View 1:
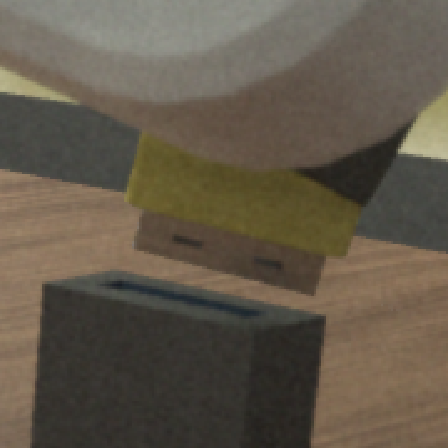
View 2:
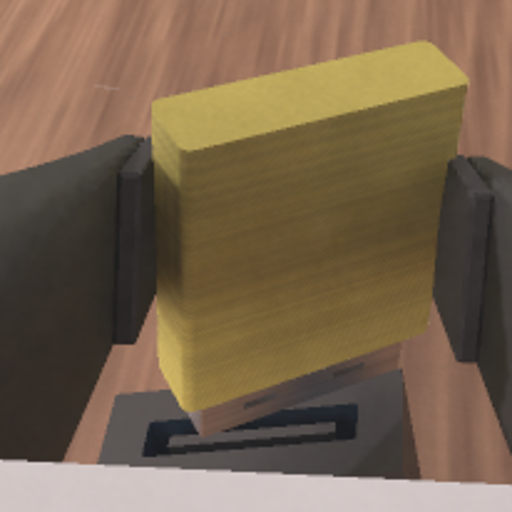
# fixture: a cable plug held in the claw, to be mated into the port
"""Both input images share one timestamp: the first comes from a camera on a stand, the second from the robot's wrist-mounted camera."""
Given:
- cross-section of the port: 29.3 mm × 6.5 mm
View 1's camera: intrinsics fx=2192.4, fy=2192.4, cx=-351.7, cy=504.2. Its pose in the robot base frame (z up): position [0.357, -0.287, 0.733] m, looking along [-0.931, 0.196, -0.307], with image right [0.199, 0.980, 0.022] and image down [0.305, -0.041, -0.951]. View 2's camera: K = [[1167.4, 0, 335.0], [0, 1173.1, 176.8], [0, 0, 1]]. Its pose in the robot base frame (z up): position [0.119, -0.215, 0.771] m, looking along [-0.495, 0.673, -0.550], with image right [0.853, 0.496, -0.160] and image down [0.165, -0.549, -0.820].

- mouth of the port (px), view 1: (181, 298)
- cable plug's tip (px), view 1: (224, 266)
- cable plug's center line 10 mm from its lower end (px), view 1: (241, 207)
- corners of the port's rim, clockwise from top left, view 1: (96, 284), (121, 280), (270, 313), (244, 318)
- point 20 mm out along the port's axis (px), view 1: (193, 173)
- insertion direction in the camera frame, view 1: [-0.02, 0.95, 0.31]
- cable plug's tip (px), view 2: (293, 387)
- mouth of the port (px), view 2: (250, 430)
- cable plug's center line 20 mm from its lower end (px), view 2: (301, 274)
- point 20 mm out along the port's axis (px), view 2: (218, 318)
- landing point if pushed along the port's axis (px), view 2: (302, 421)
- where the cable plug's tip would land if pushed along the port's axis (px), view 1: (220, 306)
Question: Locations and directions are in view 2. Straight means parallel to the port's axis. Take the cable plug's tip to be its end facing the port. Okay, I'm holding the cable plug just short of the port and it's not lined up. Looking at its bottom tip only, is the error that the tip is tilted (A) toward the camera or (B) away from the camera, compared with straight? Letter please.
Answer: B
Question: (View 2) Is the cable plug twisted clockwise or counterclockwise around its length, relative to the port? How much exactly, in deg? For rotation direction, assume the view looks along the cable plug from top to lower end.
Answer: counterclockwise, 30 degrees
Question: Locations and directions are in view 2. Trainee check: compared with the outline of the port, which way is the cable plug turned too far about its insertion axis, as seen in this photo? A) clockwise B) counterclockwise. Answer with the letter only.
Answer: B
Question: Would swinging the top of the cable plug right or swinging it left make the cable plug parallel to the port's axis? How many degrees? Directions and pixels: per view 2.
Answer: left, 12 degrees
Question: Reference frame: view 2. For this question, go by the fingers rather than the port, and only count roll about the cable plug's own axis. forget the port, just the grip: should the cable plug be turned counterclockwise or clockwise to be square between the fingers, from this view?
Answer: clockwise
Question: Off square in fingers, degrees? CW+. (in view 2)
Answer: -28°
